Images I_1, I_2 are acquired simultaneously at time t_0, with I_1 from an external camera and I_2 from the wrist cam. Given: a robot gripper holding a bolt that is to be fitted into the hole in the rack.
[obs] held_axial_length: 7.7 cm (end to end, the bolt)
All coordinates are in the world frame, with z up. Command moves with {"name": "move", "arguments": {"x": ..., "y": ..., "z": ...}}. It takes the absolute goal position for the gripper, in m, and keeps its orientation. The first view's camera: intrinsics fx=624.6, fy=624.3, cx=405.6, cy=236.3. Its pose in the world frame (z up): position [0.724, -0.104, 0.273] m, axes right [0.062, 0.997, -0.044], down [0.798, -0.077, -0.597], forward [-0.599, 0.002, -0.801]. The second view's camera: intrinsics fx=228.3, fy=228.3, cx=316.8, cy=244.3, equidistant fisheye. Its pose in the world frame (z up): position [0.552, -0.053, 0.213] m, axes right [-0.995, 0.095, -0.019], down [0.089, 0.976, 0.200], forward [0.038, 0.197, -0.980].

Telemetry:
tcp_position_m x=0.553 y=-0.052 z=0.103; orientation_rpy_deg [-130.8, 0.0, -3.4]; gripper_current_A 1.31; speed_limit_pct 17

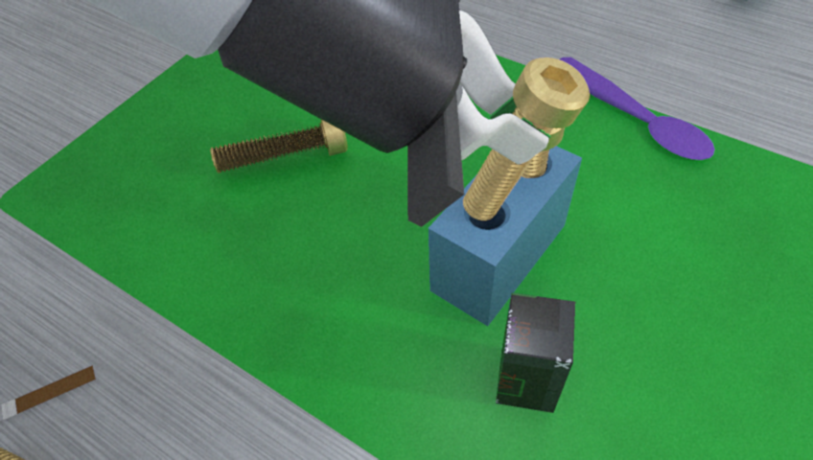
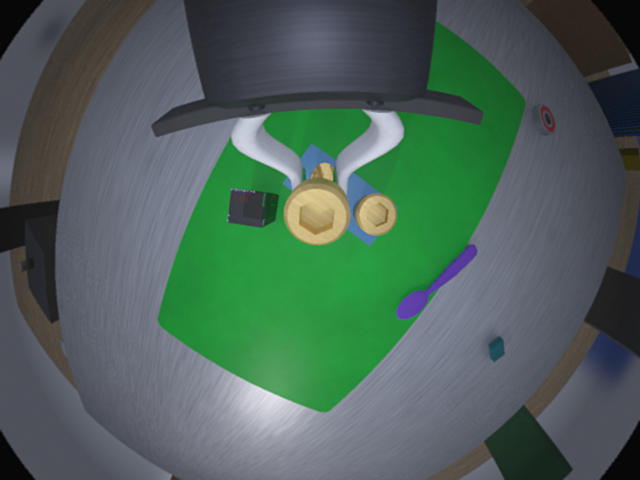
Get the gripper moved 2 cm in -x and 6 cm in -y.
{"name": "move", "arguments": {"x": 0.533, "y": -0.112, "z": 0.103}}
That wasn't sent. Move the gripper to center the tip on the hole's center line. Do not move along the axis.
{"name": "move", "arguments": {"x": 0.553, "y": -0.048, "z": 0.103}}
